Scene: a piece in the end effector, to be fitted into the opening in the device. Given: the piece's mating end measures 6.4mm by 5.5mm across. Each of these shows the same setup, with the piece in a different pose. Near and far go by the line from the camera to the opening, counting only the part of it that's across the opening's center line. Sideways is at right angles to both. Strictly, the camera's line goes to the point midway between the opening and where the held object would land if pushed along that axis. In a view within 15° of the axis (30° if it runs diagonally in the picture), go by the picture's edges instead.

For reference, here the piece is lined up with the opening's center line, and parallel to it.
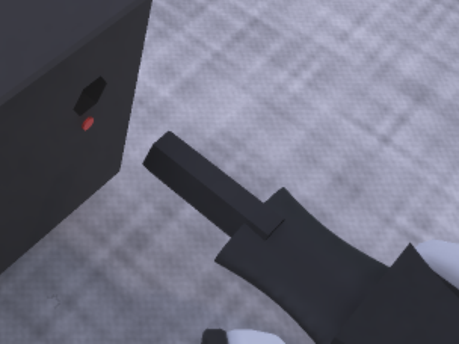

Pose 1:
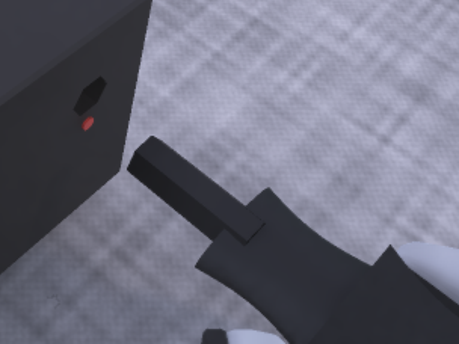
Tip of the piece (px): (142, 154)
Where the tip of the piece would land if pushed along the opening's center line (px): (83, 106)

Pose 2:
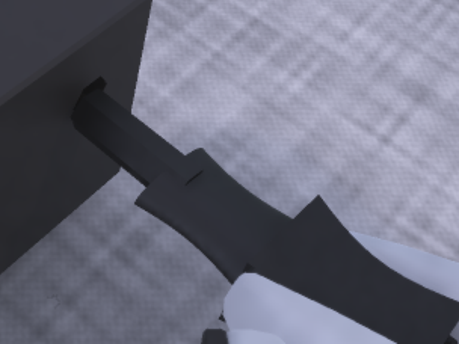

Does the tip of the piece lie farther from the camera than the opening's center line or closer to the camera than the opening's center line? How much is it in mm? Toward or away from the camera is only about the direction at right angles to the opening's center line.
Closer, 1 mm
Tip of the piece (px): (85, 107)
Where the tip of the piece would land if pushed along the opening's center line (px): (80, 103)

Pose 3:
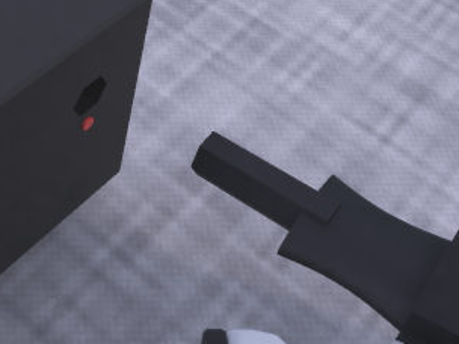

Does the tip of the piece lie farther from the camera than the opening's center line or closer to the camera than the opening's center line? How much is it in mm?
Farther, 3 mm
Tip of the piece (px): (203, 152)
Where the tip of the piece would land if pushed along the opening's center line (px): (111, 80)

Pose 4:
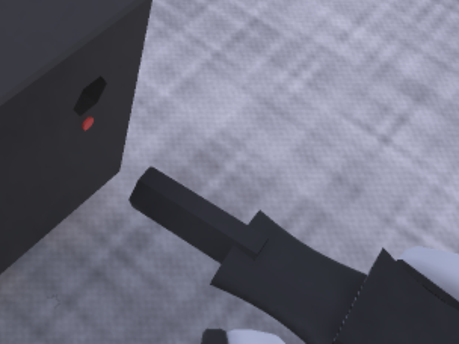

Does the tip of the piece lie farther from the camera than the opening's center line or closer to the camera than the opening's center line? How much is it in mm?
Farther, 7 mm
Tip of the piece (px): (140, 185)
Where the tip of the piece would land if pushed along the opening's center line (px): (82, 137)

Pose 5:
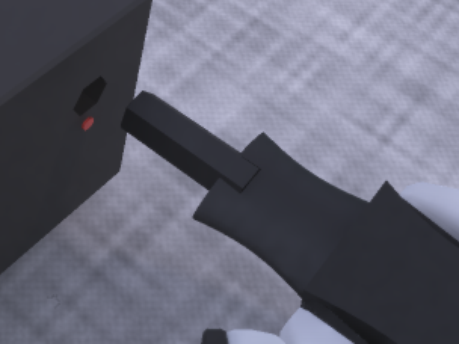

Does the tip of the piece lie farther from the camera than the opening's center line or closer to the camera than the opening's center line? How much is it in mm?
Closer, 3 mm
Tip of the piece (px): (135, 109)
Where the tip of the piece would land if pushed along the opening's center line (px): (94, 77)

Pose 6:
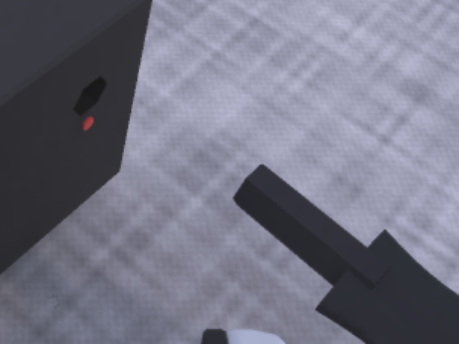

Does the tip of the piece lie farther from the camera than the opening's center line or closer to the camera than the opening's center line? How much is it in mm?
Closer, 2 mm
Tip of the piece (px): (248, 183)
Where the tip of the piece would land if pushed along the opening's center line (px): (101, 71)

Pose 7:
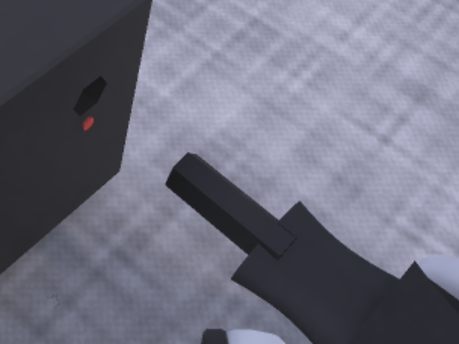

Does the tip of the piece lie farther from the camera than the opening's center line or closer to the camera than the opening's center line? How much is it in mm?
Farther, 10 mm
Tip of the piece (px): (179, 168)
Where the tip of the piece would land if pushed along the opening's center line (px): (110, 113)
